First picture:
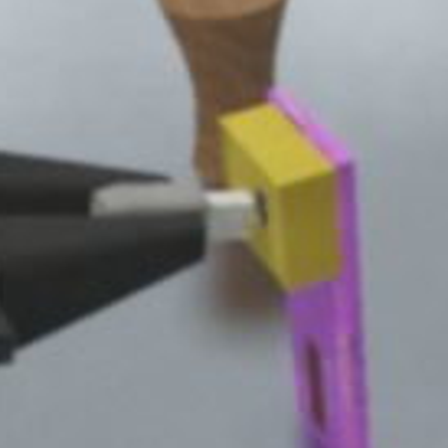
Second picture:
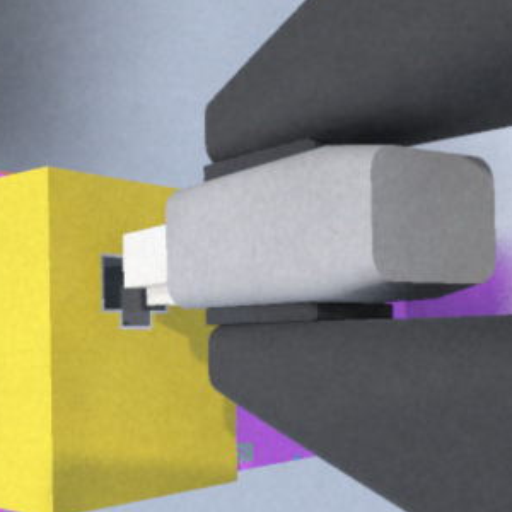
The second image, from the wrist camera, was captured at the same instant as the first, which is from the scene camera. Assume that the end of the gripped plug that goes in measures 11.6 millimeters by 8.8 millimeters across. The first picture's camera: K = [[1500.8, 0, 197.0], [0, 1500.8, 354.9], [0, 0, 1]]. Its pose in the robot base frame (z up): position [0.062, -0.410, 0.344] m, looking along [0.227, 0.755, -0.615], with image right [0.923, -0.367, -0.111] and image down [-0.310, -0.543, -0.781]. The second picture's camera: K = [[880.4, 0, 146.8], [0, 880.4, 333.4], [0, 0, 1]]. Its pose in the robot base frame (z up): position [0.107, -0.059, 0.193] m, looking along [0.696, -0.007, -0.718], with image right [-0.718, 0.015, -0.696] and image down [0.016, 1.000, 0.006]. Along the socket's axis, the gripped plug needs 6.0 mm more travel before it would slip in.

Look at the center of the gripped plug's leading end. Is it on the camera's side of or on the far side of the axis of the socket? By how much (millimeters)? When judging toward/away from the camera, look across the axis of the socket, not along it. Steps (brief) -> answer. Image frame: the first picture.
The first picture: tip at (246, 214), socket at (262, 207)
The second picture: tip at (162, 262), socket at (135, 284)
Let g be the gap along the axis, d the offset away from the first picture's camera, and s the offset downward in the first picture
s ≈ 0.6 mm
In the first picture it looks 4.9 mm out along the axis: 0.96 g + 0.3 d = 4.9
In the second picture it looks -2.5 mm across the axis (down is positive): 0.87 d - 0.49 s = -2.5
Solving: g = 5.9 mm, d = -2.5 mm
So: camera's side, 2.5 mm
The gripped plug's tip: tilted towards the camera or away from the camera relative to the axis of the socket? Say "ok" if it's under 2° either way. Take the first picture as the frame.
away
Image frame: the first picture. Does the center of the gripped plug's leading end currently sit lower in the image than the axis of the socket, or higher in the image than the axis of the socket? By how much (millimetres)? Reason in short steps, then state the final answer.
Tip at (246, 214), socket at (262, 207)
Gap along the axis ≈ 6.0 mm
Pushed straight in, it lands at (265, 208)
Its miss has a component of 1.9 px down in the image
Scale that way ≈ 3.48 px/mm
Offset = 1.9 / 3.48 = 0.5 mm
So: lower, 0.5 mm
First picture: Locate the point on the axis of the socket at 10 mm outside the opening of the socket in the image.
(230, 217)
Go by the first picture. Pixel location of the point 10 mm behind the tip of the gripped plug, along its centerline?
(214, 216)
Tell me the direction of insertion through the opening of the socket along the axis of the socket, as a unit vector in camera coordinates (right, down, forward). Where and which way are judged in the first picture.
[0.92, -0.31, 0.23]
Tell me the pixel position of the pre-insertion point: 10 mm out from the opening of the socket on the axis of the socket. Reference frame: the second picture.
(191, 280)
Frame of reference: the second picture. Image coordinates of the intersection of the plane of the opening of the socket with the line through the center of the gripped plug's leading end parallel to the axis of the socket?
(129, 265)
